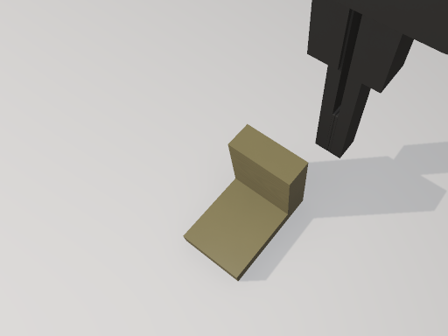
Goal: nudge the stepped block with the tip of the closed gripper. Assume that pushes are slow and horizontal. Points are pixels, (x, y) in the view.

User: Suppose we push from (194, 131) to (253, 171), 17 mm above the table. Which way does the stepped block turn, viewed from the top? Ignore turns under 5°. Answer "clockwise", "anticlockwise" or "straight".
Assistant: clockwise
